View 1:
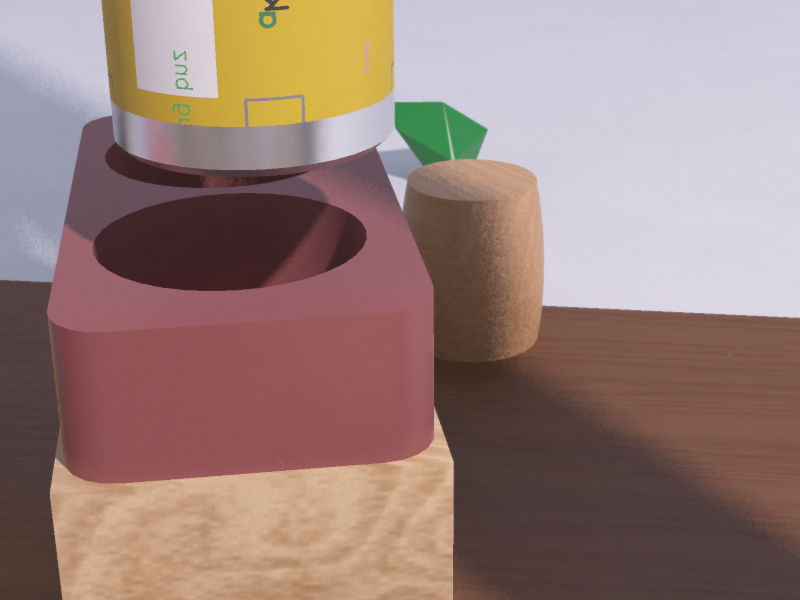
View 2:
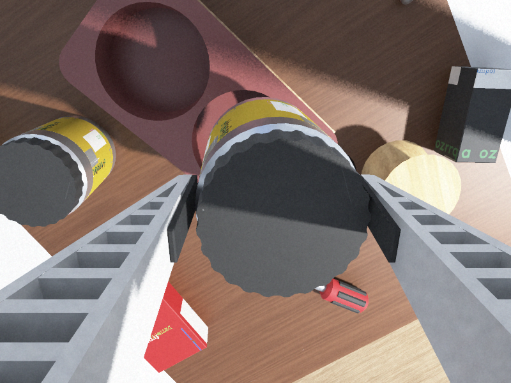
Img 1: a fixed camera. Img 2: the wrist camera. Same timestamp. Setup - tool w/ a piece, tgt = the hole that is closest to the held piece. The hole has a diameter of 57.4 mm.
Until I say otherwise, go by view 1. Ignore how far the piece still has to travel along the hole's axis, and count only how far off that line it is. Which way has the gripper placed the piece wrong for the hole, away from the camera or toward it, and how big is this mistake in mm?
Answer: Toward the camera, 6.2 mm.
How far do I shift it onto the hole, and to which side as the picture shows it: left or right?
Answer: 6.2 mm to the left
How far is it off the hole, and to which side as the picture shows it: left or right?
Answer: 6.2 mm to the right
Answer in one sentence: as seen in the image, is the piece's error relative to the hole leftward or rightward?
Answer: Its error is rightward.
